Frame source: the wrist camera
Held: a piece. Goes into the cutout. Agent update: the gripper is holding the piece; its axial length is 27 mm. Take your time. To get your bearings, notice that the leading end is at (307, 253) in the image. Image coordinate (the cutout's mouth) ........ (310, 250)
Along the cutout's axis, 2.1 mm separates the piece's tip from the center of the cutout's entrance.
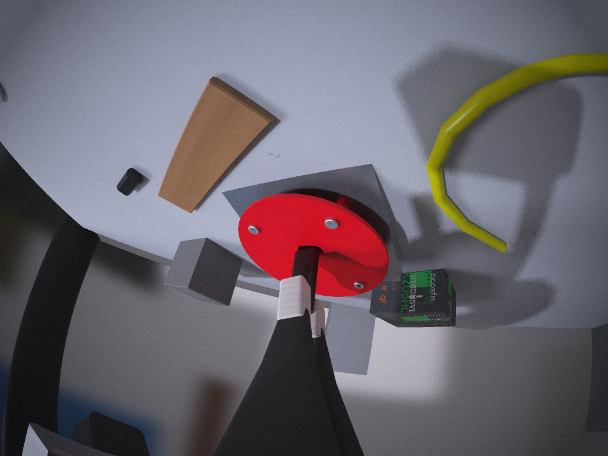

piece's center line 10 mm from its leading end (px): (304, 273)
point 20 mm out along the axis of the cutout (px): (295, 289)
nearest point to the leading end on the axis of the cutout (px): (308, 254)
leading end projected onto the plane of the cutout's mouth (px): (308, 249)
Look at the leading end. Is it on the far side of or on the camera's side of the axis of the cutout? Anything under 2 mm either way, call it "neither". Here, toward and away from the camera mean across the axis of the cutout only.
neither
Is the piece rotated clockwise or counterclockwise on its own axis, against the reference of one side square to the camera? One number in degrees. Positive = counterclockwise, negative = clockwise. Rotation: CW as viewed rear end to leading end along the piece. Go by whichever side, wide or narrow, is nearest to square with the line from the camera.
27.9
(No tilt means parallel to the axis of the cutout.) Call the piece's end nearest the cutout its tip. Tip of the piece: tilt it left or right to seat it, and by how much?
Right by 11.0°
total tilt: 11.1 degrees
